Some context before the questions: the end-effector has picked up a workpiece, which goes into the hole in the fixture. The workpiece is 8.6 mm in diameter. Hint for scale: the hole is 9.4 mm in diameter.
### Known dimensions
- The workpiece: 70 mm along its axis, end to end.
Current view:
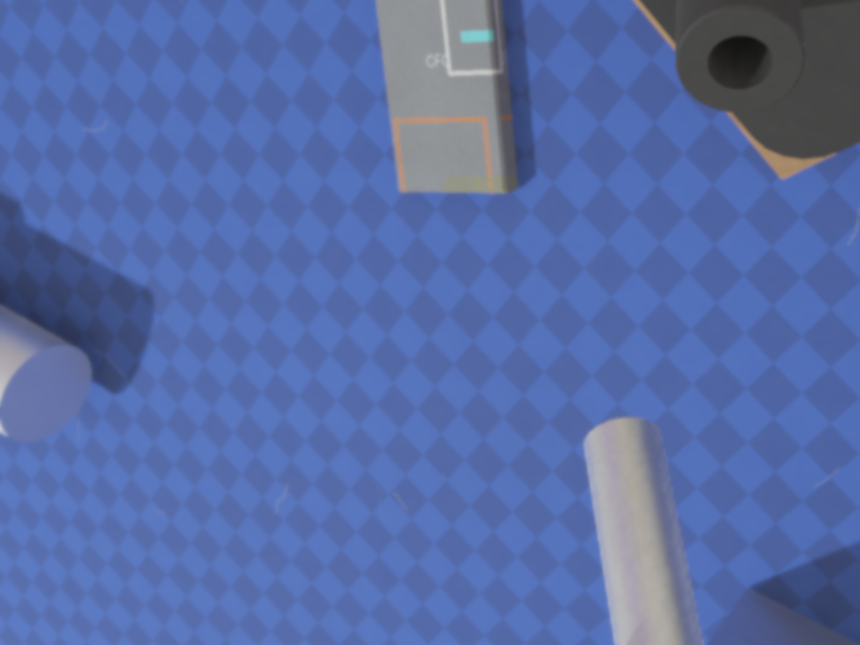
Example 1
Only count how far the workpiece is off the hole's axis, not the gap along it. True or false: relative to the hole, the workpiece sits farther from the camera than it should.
False
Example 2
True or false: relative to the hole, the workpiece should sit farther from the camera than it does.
True
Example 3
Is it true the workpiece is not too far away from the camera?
Yes
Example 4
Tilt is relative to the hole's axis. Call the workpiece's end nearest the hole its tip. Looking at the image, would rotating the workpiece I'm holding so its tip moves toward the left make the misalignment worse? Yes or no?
Yes
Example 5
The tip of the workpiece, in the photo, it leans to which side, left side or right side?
left
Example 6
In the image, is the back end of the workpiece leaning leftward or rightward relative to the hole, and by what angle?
Rightward, 11°
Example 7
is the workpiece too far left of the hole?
yes
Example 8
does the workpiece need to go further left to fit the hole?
no
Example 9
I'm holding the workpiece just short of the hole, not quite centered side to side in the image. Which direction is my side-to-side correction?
Rightward.
